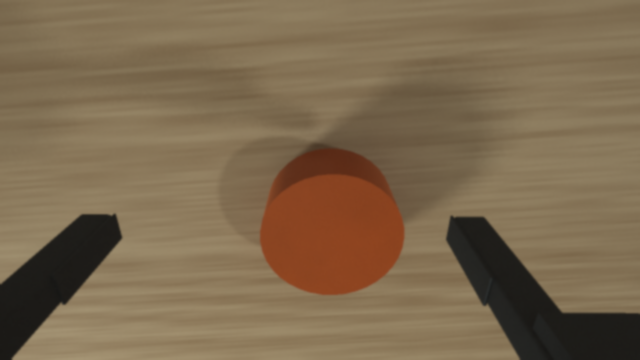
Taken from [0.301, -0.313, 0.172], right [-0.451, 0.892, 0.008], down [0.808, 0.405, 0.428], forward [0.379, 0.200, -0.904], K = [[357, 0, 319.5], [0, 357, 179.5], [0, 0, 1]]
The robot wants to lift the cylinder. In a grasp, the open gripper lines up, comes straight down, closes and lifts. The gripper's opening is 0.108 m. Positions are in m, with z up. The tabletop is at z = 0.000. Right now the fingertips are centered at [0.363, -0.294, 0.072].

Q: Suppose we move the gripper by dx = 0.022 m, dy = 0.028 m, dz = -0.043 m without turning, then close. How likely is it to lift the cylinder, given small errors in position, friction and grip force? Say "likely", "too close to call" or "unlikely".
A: likely
